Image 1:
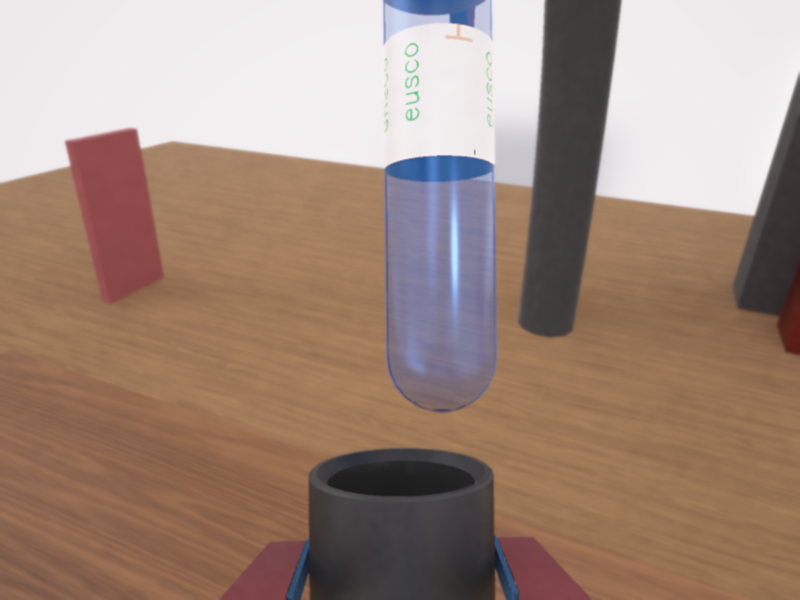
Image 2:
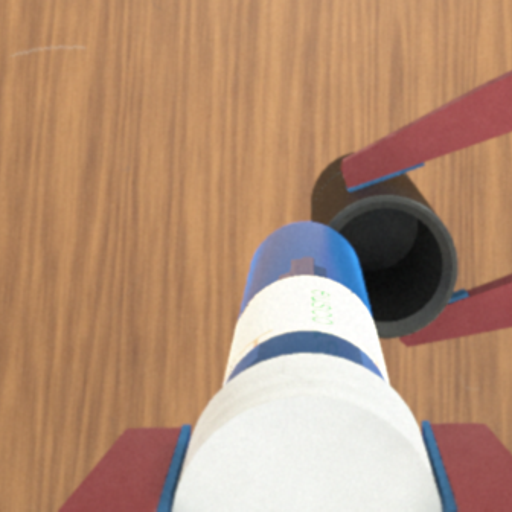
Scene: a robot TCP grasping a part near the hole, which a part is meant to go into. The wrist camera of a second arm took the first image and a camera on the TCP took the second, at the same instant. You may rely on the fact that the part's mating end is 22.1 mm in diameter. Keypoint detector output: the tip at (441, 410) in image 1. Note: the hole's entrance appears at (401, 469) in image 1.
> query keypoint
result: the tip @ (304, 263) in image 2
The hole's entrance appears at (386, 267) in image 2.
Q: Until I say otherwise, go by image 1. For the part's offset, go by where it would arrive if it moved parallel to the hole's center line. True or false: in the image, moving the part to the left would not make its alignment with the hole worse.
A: True
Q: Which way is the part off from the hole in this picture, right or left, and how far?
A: Right, 7.7 mm
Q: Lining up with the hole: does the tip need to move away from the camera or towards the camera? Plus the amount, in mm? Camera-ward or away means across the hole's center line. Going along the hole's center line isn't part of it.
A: Towards, 16.2 mm
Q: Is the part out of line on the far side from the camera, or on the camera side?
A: On the far side from the camera, 16.2 mm.
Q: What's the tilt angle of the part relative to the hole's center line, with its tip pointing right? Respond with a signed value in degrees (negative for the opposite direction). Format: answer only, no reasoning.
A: 0
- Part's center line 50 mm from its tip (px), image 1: (438, 162)
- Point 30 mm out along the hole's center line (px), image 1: (399, 295)
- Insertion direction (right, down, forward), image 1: [0.01, 1.00, -0.02]
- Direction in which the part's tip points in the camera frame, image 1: [0.01, 1.00, -0.02]
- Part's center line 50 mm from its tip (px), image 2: (305, 351)
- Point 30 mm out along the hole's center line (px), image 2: (401, 311)
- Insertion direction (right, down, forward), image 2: [-0.01, -0.03, 1.00]
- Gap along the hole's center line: 7.2 mm
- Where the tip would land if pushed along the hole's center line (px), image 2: (304, 255)
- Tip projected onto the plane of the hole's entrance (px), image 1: (442, 446)
